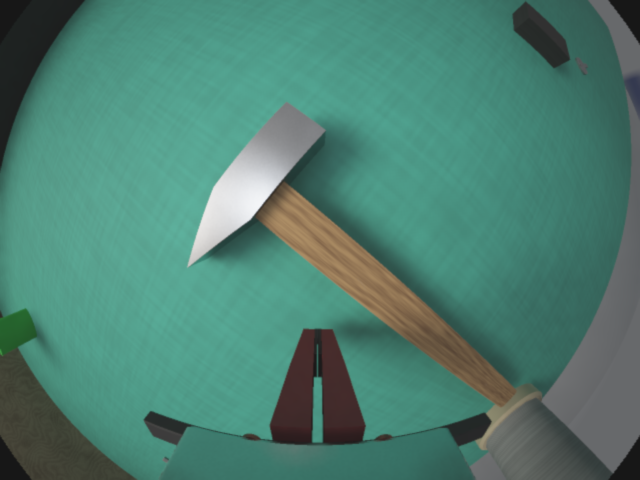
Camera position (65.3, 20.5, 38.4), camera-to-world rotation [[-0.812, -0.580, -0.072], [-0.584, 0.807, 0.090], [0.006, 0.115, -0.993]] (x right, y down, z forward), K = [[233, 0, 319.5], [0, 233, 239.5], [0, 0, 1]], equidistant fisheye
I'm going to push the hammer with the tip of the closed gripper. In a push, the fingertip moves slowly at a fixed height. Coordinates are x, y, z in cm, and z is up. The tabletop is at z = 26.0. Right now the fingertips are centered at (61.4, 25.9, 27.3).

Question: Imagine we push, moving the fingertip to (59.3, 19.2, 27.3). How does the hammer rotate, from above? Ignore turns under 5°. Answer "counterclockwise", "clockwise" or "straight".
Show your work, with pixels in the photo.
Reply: The push goes from (317, 339) to (425, 262).
In the photo, it goes mostly right.
The center of mass is at (290, 208).
The push's line passes below the center of mass.
Pushing right, below the center of mass, turns it counterclockwise.
Answer: counterclockwise
